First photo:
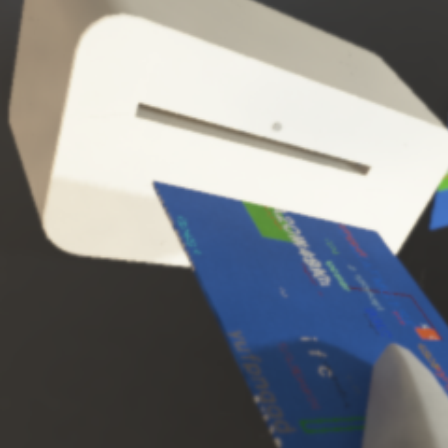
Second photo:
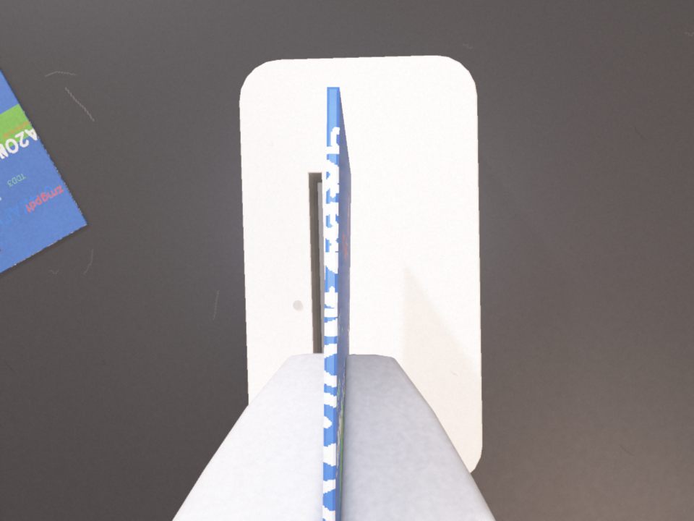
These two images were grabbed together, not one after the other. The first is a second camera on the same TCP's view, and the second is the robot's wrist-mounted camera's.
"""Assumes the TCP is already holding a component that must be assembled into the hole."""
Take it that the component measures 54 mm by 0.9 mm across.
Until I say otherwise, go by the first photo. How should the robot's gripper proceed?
Move the component 5.6 mm to the right and 3.2 mm toward the viewer. Then push it straight in.
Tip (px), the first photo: (280, 210)
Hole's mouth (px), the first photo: (269, 145)
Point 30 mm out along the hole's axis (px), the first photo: (327, 232)
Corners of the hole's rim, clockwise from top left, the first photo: (138, 102), (371, 166), (366, 177), (134, 117)
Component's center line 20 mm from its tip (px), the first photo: (319, 272)
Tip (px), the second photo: (347, 316)
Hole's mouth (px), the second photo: (318, 304)
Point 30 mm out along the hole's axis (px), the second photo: (308, 323)
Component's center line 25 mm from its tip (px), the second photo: (345, 336)
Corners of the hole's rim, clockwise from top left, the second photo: (308, 172), (322, 172), (328, 433), (315, 434)
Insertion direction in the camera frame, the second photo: [0.02, -0.05, 1.00]
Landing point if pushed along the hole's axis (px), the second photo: (348, 308)
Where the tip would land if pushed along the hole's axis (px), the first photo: (254, 170)
